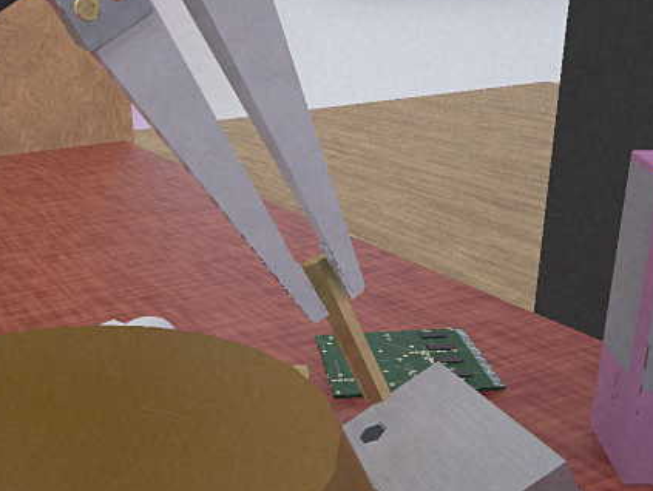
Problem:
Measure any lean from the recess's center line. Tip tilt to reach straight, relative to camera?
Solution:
14.8° away from the camera.
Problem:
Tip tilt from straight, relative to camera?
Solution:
14.8° toward the camera.
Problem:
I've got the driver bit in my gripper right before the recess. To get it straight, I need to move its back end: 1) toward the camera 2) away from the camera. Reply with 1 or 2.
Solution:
1
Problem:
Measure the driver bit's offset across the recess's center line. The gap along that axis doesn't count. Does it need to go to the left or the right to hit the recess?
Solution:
left
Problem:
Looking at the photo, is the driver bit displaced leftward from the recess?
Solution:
No
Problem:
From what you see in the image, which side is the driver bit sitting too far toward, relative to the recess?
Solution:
The right
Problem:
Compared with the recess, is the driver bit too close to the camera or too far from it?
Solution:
Too close
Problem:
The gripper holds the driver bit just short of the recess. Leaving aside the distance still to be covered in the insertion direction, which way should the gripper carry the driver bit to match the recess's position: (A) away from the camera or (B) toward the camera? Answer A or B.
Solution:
A
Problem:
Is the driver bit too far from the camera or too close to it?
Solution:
Too close to the camera, by 4.9 mm.
